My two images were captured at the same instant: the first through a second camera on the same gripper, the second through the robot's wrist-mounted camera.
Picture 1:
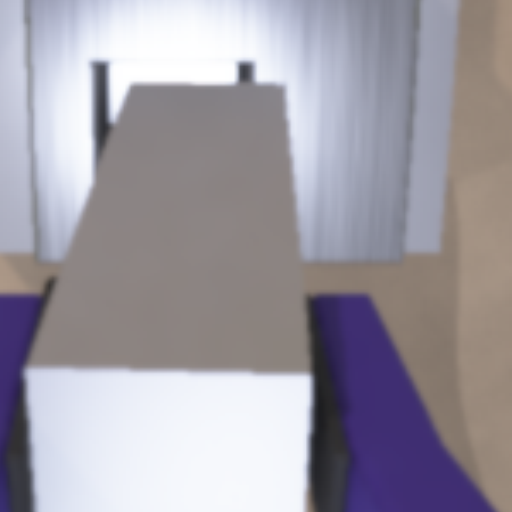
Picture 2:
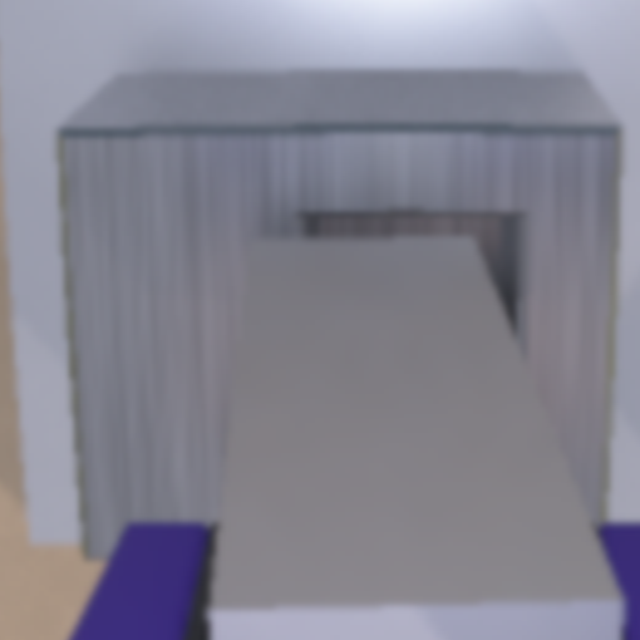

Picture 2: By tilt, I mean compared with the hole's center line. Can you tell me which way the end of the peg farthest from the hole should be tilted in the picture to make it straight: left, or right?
Left
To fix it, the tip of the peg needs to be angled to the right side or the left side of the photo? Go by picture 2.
It needs to be angled to the right side.
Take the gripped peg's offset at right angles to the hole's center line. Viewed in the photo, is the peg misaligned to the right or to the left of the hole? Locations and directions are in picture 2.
Left
